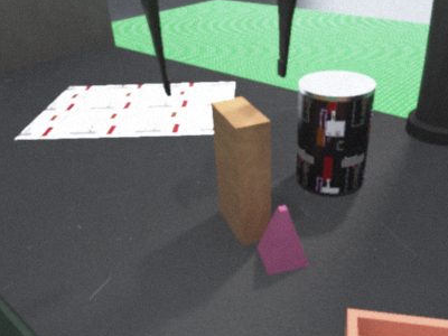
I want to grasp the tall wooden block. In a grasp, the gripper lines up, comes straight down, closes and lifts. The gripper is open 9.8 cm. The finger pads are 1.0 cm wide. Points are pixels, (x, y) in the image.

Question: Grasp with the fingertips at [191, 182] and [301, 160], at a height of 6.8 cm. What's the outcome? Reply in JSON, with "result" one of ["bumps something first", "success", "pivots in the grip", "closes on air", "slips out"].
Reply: {"result": "success"}
